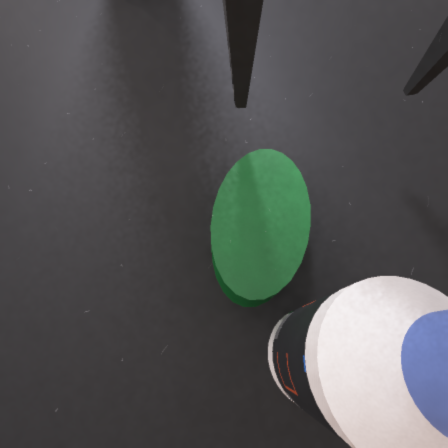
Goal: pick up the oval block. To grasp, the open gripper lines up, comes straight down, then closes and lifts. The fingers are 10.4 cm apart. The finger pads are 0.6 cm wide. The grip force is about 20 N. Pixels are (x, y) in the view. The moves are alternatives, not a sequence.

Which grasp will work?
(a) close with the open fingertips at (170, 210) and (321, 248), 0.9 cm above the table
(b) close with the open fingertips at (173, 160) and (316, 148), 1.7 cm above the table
(a)

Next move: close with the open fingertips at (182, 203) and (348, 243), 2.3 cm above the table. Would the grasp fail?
No.

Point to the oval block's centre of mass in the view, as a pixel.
(258, 225)

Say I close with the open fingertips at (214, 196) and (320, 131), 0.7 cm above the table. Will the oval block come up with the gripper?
No.

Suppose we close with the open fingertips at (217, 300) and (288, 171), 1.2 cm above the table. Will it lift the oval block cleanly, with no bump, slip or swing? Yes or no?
Yes

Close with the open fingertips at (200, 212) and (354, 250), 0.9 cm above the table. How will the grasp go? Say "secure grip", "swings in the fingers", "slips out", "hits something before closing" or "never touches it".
secure grip

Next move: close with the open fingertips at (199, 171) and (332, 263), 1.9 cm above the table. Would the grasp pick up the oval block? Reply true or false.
true
